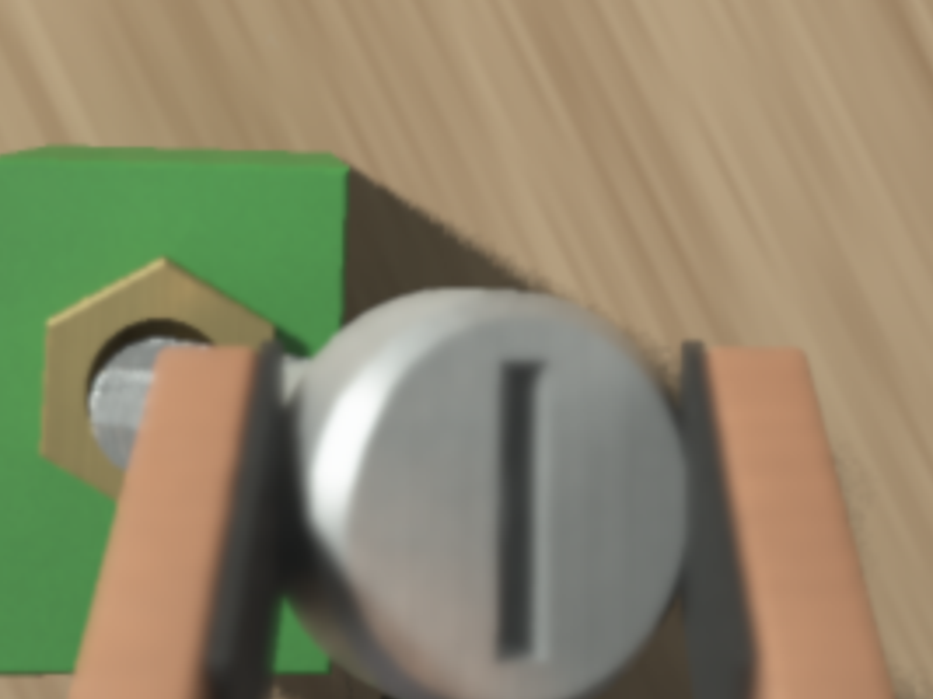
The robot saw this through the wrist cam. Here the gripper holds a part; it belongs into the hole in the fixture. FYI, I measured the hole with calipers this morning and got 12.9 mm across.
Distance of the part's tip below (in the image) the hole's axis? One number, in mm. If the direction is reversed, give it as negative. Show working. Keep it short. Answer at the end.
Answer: Tip at (154, 407), hole at (157, 390)
Gap along the axis ≈ 3.0 mm
Pushed straight in, it lands at (156, 402)
Its miss has a component of 11.7 px toward the bottom of the picture
Scale that way ≈ 11.4 px/mm
Offset = 11.7 / 11.4 = 1.0 mm
Answer: 1.0
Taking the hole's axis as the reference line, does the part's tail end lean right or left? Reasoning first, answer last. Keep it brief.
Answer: Tip at (154, 407)
50 mm back along its center line: (354, 462)
If it were straight, that would be at (110, 527)
The difference has a component of 243.1 px right
At about 15.71 px/mm, that's 243.1 / 15.71 = 15.5 mm
Its tail end leans asin(15.5 / 50) = 18° that way, so its tip points left
Answer: right
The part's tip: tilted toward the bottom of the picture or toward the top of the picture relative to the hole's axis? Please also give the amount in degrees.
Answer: 4° down
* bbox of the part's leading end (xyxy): [90, 341, 217, 474]
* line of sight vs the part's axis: 16°
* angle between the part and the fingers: 39°
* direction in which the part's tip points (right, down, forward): [-0.41, 0.15, 0.90]
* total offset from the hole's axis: 1.0 mm
